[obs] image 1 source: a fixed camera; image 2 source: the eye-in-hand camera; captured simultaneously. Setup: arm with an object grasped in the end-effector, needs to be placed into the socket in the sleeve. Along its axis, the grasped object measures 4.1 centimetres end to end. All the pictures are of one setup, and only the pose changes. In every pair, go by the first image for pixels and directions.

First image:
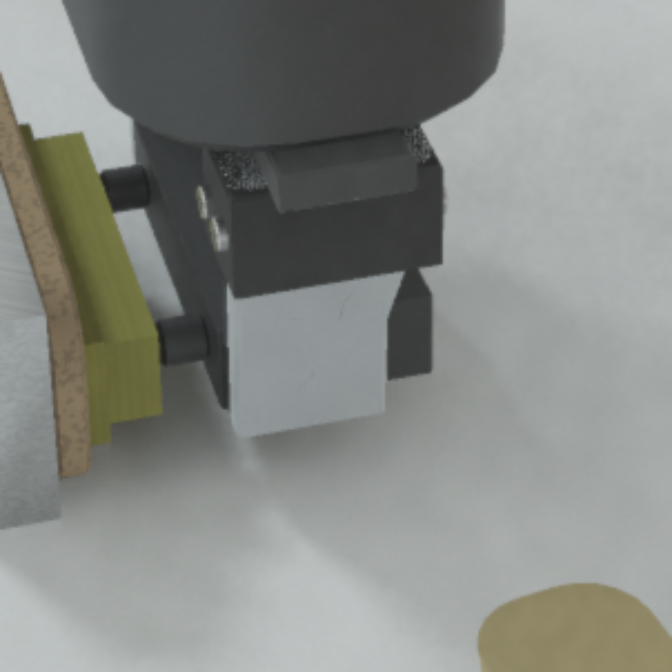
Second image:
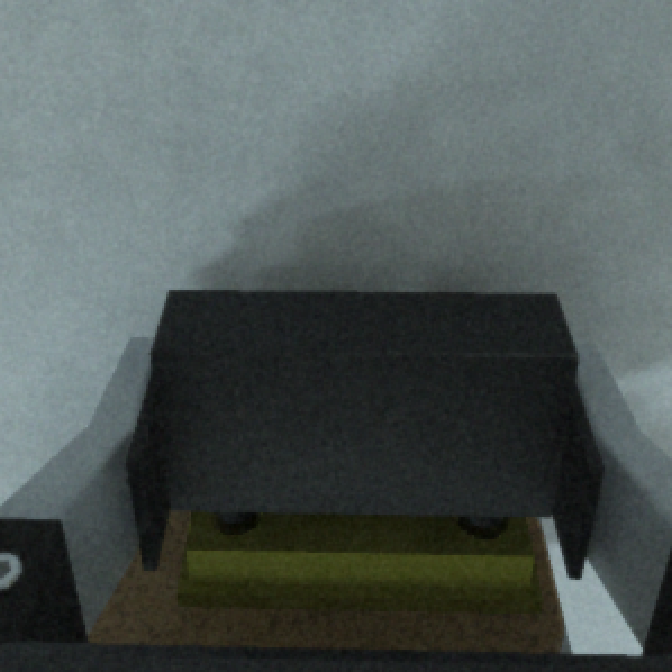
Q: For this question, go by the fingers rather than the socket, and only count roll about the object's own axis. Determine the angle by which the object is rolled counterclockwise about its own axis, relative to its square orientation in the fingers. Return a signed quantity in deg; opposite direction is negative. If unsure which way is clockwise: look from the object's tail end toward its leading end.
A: 0
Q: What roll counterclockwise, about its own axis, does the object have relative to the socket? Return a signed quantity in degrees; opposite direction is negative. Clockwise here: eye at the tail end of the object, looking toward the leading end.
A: 0
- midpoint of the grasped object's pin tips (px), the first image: (129, 265)
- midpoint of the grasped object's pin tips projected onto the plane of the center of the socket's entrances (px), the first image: (120, 266)
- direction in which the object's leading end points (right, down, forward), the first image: [-0.97, 0.15, -0.19]

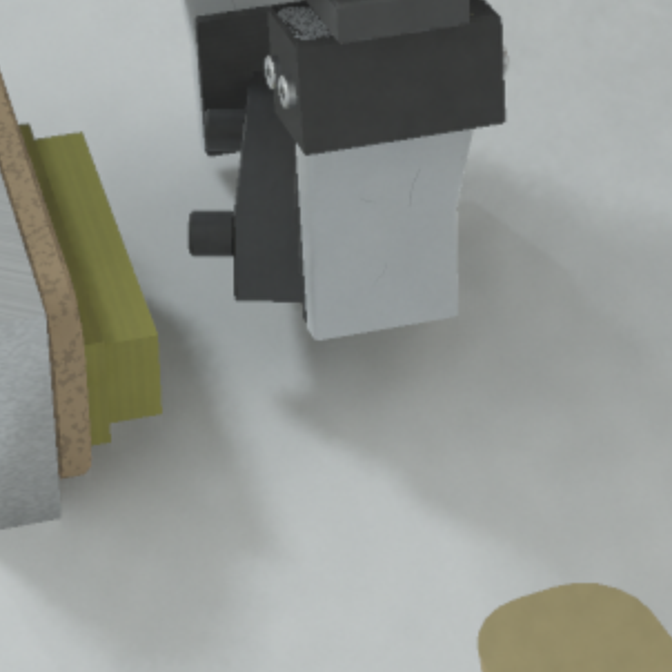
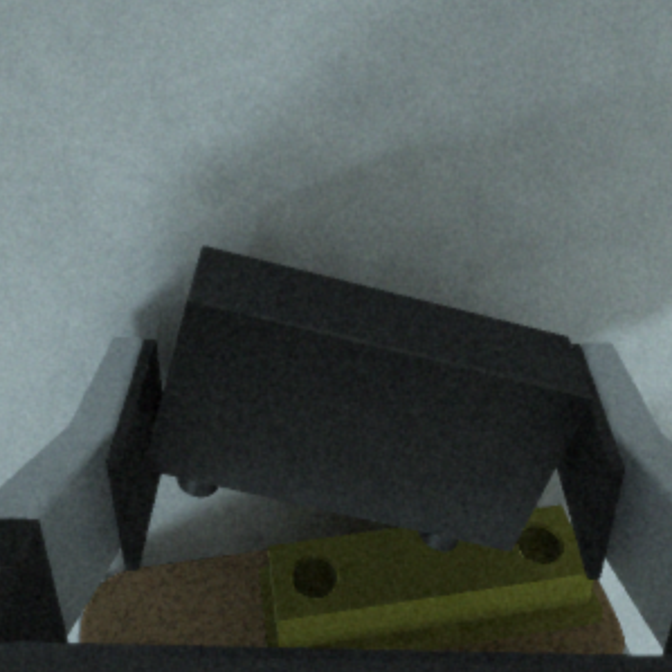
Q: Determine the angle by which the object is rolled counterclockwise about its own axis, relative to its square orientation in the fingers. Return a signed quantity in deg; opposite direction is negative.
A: 0
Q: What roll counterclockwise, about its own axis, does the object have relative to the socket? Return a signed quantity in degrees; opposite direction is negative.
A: -11
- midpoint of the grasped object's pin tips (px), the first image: (197, 179)
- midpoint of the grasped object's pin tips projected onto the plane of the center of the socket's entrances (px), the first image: (95, 196)
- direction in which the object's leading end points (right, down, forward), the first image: [-1.00, 0.00, 0.05]

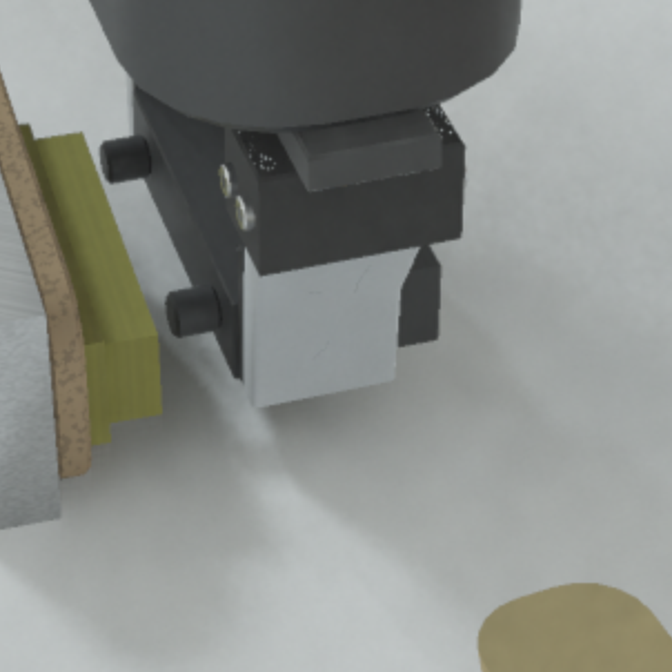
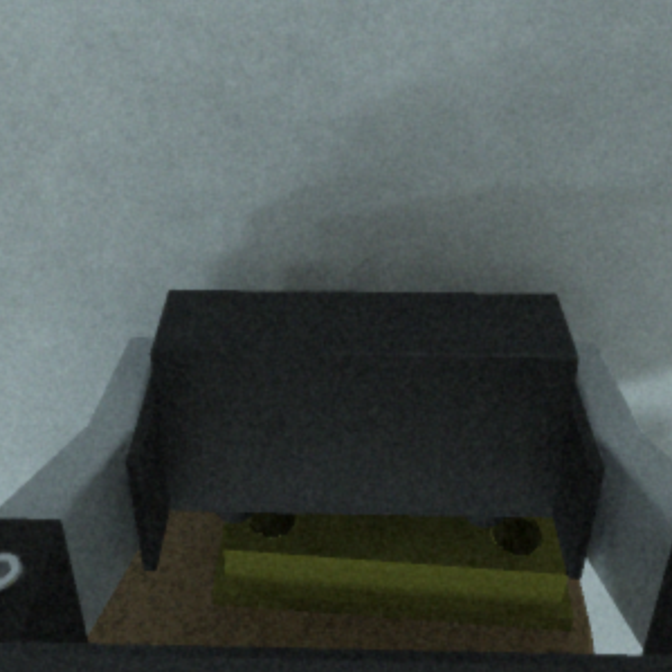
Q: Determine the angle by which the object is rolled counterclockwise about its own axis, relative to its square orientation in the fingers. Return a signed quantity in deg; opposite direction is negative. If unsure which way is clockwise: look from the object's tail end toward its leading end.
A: 0
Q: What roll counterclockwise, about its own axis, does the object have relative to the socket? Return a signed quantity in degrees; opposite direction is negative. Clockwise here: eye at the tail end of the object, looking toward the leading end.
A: 2
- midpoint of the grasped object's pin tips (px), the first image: (135, 236)
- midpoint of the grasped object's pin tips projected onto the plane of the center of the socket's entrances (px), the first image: (112, 240)
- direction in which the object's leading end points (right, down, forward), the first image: [-0.96, 0.17, -0.23]

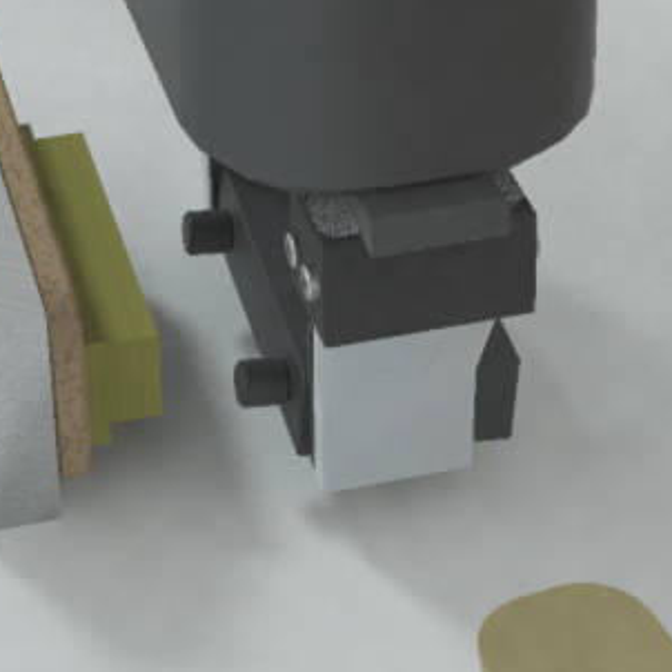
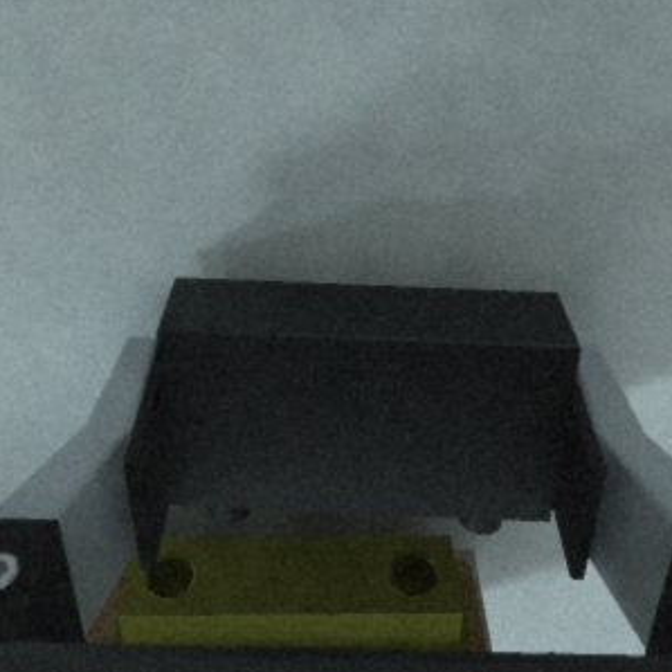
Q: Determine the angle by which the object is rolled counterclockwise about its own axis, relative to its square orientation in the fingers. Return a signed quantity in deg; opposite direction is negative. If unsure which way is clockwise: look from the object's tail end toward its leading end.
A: 0
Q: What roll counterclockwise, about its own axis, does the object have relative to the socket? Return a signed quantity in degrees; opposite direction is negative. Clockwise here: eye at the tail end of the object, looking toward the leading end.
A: -2
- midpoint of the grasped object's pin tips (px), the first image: (210, 305)
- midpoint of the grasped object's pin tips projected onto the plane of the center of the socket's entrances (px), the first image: (136, 318)
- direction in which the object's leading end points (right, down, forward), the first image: [-0.98, 0.06, -0.21]

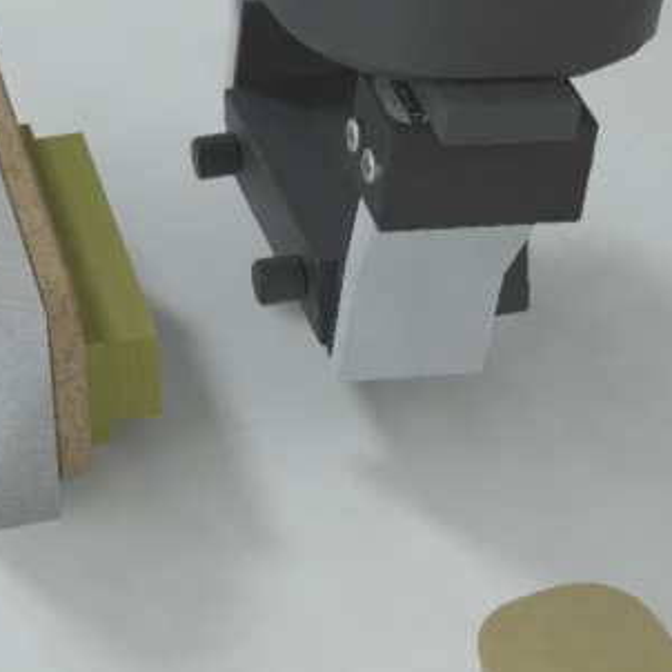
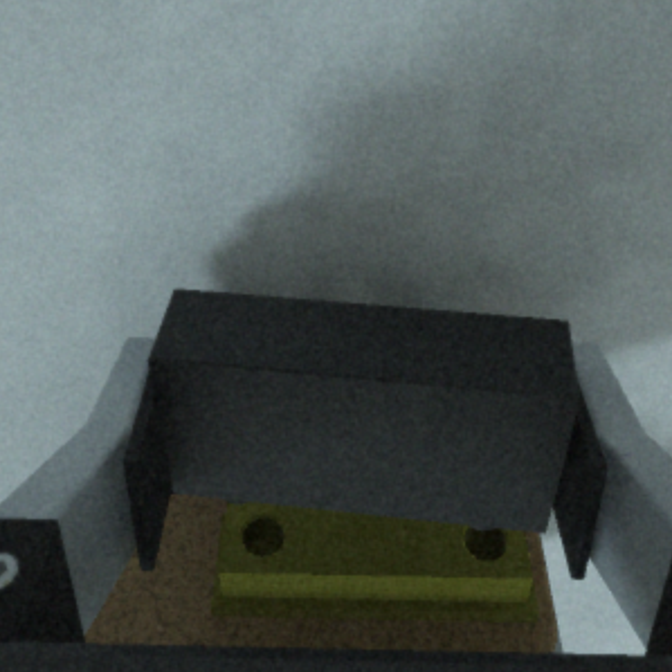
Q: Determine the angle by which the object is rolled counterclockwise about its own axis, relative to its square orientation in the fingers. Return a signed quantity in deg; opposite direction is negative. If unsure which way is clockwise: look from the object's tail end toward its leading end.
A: -6
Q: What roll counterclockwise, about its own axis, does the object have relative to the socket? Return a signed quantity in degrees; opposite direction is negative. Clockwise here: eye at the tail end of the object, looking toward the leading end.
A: -6
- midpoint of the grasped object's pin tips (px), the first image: (224, 218)
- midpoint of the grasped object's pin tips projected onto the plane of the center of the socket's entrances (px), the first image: (115, 236)
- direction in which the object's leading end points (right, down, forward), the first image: [-0.97, 0.15, -0.19]
